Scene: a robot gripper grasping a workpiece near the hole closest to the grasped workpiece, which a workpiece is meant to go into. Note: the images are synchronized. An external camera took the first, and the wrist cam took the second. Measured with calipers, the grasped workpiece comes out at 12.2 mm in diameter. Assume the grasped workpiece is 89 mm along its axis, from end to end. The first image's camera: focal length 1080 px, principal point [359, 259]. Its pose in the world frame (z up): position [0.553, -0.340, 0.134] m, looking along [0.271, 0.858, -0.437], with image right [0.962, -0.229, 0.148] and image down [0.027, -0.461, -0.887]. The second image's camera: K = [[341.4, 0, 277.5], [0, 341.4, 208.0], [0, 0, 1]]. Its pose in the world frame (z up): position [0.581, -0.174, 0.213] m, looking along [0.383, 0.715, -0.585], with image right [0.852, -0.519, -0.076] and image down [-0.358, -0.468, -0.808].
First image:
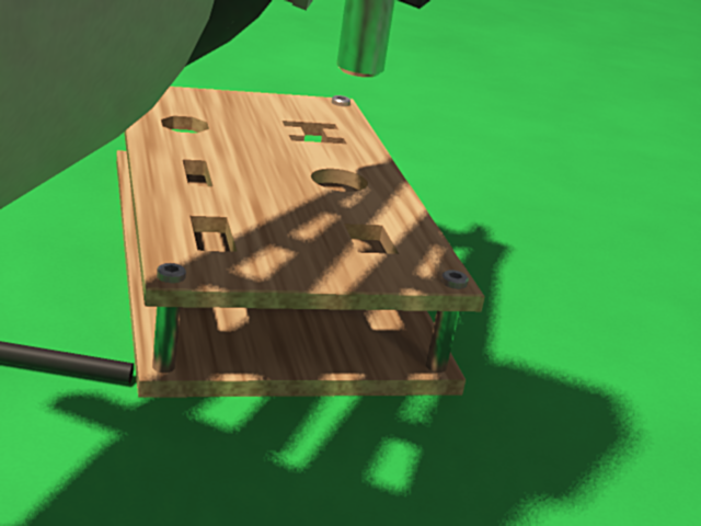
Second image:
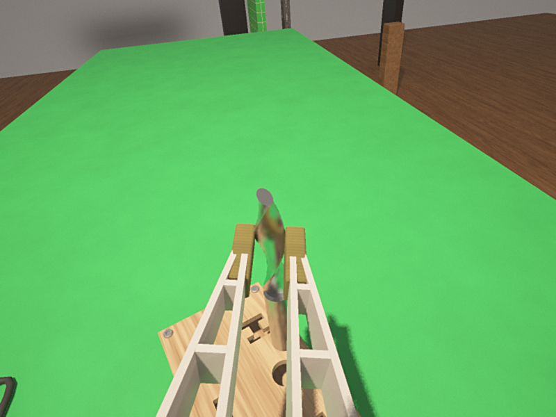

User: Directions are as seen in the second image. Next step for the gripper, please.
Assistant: It's lined up and straight, so slide it straight in.
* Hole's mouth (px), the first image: [339, 179]
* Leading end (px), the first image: [359, 71]
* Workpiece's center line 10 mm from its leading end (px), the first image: [365, 32]
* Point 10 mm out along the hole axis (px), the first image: [344, 144]
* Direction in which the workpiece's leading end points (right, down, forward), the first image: [-0.14, 0.89, 0.44]
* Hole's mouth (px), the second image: [285, 372]
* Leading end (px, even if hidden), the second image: [283, 341]
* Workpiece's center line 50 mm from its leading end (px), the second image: [274, 273]
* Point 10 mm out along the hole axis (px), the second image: [284, 363]
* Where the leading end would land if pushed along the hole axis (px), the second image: [287, 372]
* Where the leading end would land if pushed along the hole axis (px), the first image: [342, 180]
